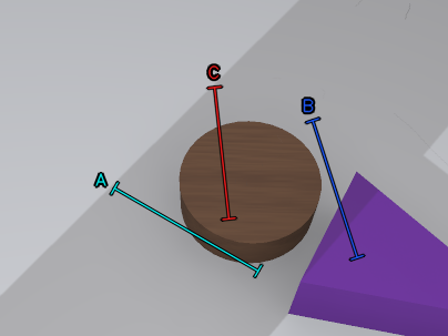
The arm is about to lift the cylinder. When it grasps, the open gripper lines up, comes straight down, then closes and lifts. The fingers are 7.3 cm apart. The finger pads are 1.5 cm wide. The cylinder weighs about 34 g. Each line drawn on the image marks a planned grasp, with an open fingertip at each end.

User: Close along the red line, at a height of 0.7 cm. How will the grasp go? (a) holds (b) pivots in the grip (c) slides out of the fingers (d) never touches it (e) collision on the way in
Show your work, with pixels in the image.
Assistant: Open fingertips: [214, 87] and [228, 218]
Way in: a finger hits the cylinder at [247, 204].
Answer: e
